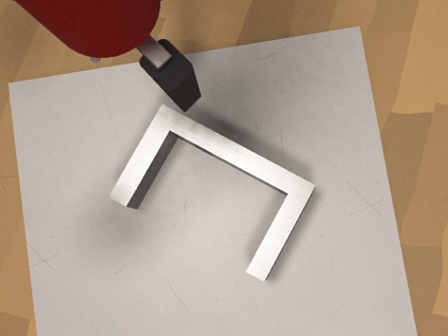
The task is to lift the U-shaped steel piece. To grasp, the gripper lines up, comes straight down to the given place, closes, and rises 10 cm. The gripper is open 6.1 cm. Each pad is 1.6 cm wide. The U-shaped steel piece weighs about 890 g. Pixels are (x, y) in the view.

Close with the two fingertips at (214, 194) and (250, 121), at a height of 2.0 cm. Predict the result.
It's held firmly, and lifts cleanly.
